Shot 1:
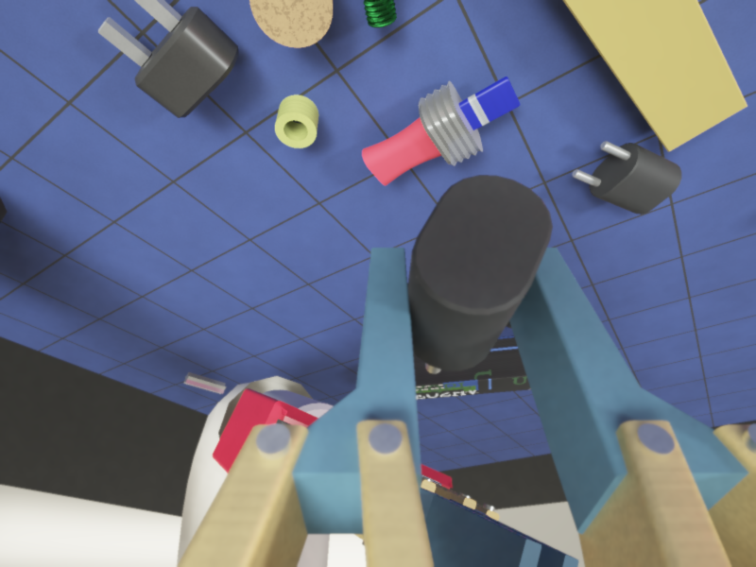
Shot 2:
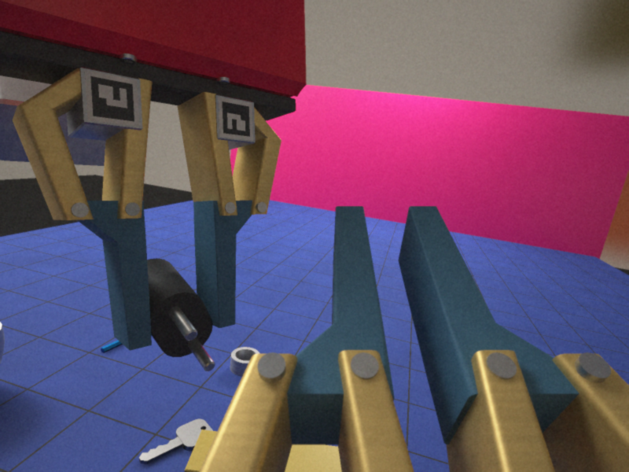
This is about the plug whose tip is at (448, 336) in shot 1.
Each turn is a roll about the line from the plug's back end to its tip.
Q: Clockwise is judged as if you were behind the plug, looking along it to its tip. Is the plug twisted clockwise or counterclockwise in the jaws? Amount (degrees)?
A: Clockwise, 28.3 degrees
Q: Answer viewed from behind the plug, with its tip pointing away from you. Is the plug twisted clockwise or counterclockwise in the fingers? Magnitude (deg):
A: Clockwise, 28.3 degrees
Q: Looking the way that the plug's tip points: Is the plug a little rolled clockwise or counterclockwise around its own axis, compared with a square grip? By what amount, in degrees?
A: Clockwise, 28.3 degrees
